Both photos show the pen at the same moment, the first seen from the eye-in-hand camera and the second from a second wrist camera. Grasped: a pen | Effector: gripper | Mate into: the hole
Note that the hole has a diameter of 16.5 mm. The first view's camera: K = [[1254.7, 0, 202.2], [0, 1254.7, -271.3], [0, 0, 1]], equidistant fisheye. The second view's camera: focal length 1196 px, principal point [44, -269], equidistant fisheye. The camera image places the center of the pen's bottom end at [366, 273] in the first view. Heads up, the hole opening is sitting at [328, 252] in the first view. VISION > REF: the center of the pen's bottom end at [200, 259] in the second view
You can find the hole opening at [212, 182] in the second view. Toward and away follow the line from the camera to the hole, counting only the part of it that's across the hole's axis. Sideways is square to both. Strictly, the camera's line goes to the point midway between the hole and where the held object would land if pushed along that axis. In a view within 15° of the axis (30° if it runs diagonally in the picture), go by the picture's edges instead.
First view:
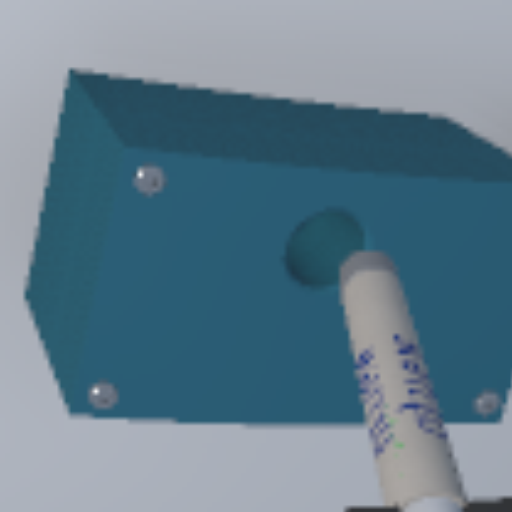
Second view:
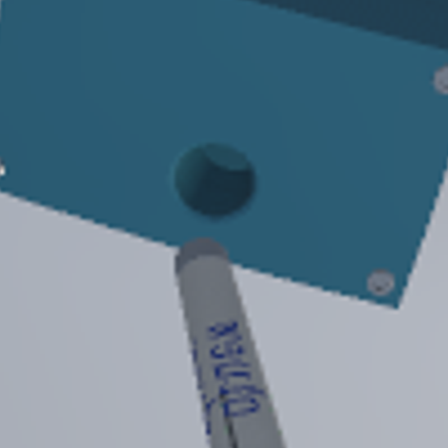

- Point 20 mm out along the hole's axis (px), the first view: [369, 291]
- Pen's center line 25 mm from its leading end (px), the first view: [383, 338]
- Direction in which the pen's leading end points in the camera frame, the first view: [0.02, -0.01, 1.00]
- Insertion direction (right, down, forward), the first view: [-0.28, 0.01, 0.96]
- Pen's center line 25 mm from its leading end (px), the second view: [216, 322]
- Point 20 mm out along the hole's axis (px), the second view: [193, 222]
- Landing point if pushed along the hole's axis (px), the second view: [223, 209]
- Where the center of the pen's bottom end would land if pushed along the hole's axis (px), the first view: [317, 227]
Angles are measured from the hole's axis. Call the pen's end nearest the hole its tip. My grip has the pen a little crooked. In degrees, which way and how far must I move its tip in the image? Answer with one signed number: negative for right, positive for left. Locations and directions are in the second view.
-16°
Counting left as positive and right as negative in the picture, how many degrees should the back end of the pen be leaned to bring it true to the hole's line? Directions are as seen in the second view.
16°
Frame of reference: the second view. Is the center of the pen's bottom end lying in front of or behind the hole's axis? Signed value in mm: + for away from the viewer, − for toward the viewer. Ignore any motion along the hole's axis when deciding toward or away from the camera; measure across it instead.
4.6
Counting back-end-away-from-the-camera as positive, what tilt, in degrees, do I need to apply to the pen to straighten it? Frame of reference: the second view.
7 degrees
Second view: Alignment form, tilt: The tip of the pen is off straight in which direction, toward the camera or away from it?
The tip is off straight by 7° away from the camera.
